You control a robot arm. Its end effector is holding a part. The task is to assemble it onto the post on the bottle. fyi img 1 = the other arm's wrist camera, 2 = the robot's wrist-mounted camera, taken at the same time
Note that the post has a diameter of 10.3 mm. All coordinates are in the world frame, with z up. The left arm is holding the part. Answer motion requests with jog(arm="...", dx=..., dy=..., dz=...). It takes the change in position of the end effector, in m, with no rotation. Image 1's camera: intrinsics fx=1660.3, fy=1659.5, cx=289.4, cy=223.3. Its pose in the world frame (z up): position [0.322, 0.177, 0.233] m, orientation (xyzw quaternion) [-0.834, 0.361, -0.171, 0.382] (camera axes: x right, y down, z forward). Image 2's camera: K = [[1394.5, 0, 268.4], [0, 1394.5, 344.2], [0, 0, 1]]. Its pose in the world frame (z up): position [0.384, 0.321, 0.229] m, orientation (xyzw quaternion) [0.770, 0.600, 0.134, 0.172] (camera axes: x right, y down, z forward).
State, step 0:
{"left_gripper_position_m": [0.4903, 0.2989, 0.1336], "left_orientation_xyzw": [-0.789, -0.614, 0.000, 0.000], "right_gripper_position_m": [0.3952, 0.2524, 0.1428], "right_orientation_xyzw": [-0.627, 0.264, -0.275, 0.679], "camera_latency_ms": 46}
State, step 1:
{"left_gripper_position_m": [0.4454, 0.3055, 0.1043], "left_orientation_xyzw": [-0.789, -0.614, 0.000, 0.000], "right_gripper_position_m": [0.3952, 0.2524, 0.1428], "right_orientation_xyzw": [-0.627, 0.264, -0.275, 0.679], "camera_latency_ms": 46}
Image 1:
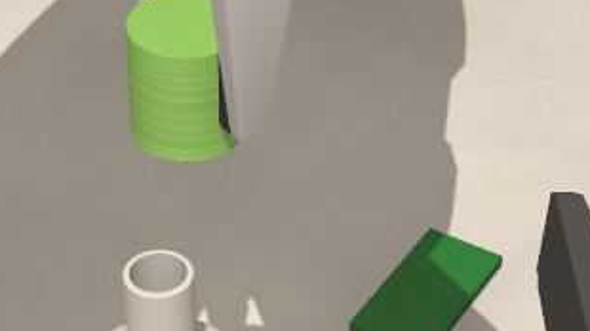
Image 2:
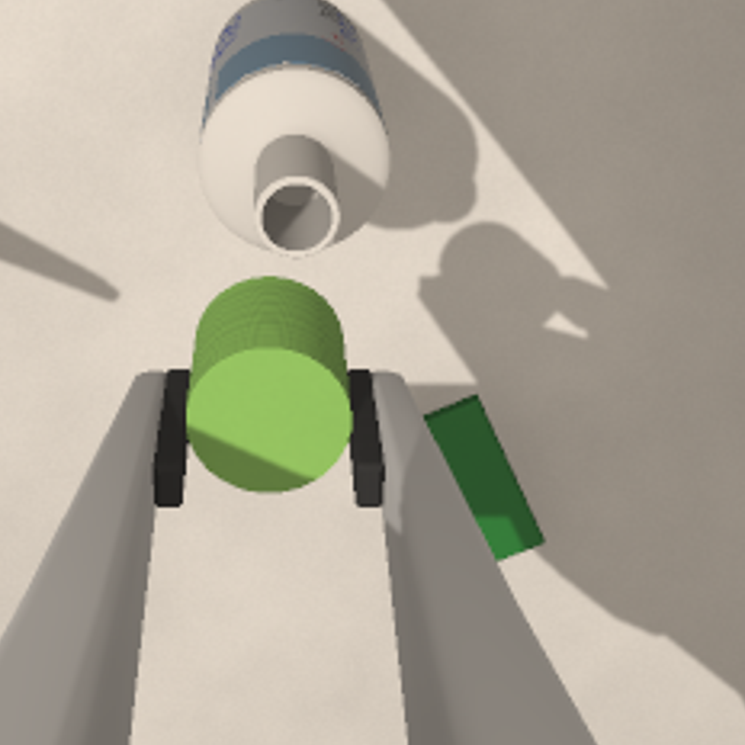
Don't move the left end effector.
jog(arm="left", dx=0.0000, dy=0.0000, dz=0.0000)

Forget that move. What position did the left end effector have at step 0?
[0.4903, 0.2989, 0.1336]

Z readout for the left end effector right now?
0.1043 m

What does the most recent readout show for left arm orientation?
[-0.789, -0.614, 0.000, 0.000]

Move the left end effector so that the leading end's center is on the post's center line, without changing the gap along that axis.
jog(arm="left", dx=-0.0031, dy=0.0041, dz=0.0000)
